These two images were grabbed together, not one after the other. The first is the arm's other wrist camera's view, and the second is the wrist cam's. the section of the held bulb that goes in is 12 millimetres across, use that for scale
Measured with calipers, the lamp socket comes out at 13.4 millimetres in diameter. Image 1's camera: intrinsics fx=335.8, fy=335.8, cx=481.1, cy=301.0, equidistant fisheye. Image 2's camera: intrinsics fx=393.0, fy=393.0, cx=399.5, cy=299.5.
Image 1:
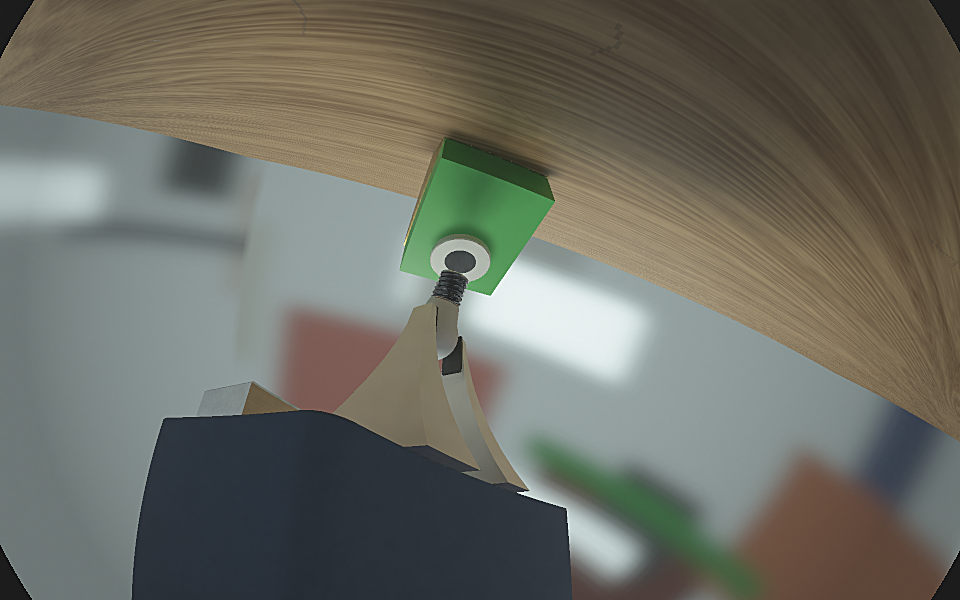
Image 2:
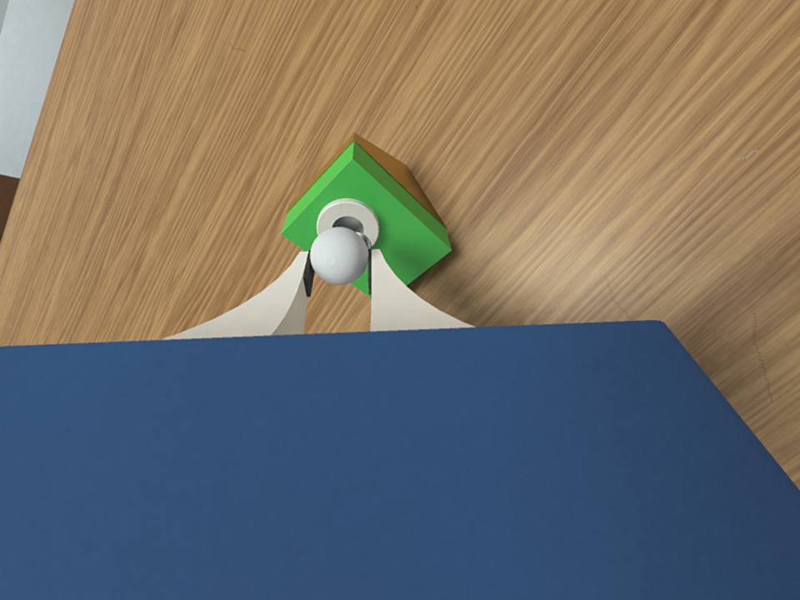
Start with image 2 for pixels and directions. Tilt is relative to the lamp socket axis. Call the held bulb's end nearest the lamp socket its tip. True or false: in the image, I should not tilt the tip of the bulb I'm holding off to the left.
False
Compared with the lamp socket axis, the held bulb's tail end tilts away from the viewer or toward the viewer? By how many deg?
Toward, 25.1 deg
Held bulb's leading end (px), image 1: (455,276)
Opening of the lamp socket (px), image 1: (460,262)
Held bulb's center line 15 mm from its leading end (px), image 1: (441,311)
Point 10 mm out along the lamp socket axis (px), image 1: (459,279)
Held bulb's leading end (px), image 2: (357,247)
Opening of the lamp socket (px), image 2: (348,230)
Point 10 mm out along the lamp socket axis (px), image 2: (347,243)
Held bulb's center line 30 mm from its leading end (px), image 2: (334,258)
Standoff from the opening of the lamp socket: 12 mm
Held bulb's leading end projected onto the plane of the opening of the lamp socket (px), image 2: (358,230)
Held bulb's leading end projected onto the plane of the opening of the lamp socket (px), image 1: (456,255)
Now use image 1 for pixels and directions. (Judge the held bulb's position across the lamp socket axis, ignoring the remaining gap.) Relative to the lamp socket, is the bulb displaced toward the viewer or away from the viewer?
Toward the viewer
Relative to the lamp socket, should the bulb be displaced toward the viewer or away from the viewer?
Away from the viewer
